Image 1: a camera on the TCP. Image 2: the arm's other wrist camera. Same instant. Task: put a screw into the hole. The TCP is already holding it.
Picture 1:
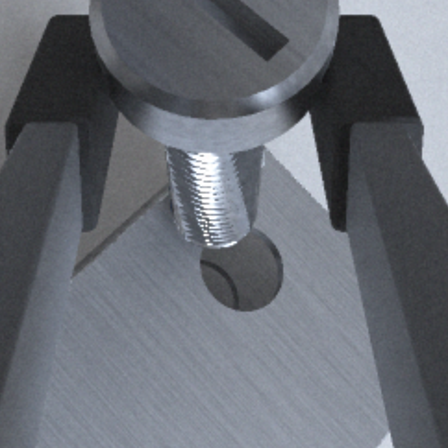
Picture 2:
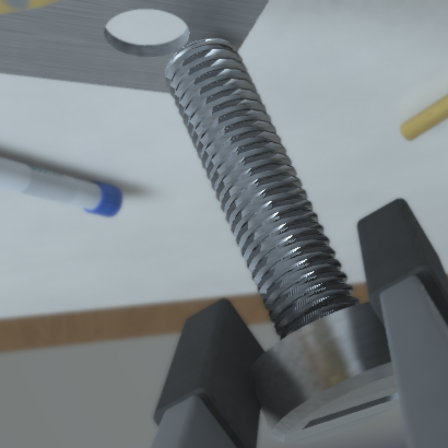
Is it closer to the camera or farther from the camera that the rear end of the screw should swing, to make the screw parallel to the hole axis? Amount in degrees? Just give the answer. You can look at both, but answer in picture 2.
8.2° farther

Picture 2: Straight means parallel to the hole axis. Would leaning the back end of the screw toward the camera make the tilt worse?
Yes

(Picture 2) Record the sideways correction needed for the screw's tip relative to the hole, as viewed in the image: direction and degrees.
Right, 16.5°

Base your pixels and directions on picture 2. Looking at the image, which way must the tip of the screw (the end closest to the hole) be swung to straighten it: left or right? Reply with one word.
right

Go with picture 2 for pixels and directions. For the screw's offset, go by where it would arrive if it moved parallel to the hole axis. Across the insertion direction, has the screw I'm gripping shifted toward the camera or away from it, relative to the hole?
It has shifted away from the camera.

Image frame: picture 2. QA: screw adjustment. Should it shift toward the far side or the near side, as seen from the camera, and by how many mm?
Near side, 5.2 mm
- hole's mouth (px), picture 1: (242, 267)
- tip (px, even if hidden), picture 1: (214, 208)
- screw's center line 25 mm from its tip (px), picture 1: (214, 157)
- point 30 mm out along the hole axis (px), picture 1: (305, 217)
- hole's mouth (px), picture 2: (147, 34)
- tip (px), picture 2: (201, 64)
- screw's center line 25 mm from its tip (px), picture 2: (246, 163)
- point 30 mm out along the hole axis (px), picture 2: (154, 175)
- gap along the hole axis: 0.38 cm
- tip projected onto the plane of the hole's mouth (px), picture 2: (199, 48)
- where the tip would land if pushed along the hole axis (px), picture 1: (207, 214)

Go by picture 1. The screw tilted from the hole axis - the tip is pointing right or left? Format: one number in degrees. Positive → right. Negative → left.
18.4

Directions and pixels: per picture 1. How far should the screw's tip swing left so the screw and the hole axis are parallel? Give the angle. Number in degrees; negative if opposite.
18.4
